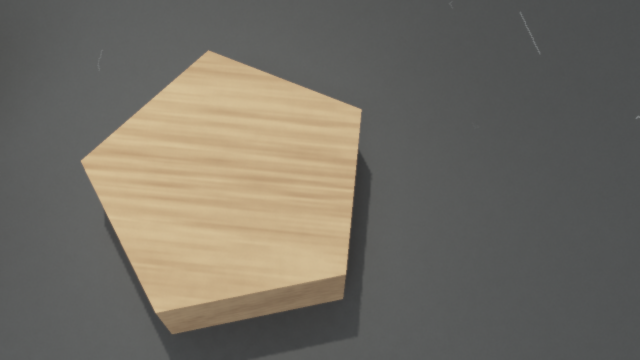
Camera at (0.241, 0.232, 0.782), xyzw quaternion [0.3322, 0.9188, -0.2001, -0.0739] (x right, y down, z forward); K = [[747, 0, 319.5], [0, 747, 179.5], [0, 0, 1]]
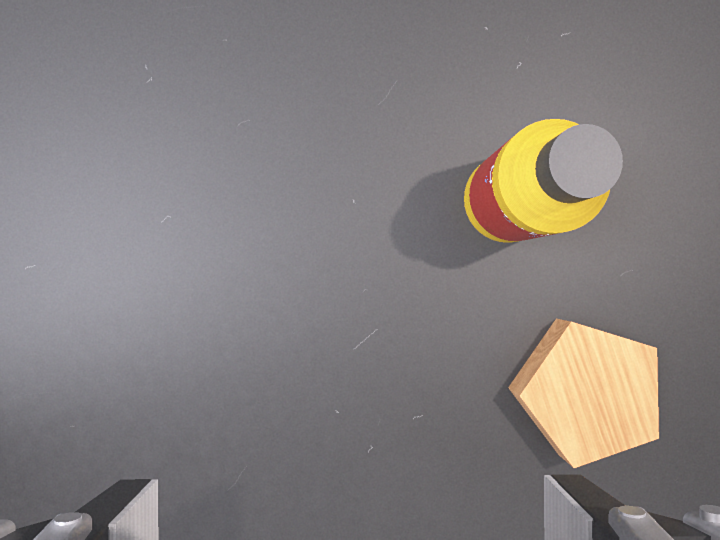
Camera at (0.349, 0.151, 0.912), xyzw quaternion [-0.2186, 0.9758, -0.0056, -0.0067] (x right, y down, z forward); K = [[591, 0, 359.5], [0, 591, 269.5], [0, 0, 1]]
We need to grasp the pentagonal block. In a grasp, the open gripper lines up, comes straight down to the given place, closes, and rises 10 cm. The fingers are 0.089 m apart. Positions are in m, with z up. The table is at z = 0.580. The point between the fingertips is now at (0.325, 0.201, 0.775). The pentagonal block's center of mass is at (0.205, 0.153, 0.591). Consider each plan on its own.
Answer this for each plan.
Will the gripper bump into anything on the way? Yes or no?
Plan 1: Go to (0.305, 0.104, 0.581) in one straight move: Yes
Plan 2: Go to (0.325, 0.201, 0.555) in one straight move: Yes
